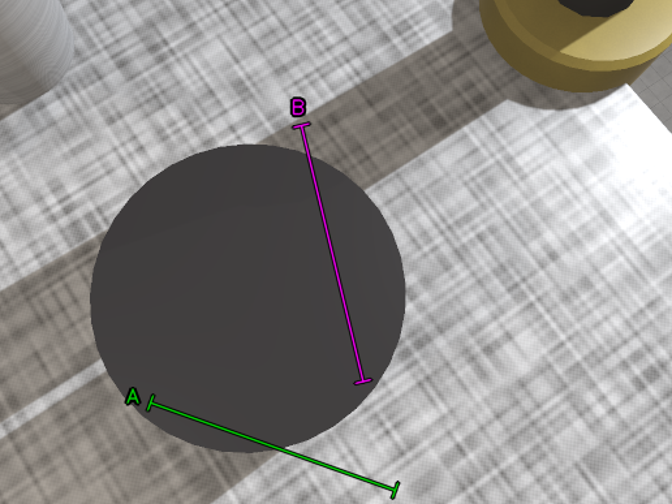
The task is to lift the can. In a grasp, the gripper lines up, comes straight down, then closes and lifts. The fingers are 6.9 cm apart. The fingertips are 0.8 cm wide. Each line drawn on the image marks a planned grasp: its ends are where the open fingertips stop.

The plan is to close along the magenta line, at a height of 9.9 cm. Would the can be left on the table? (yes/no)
yes
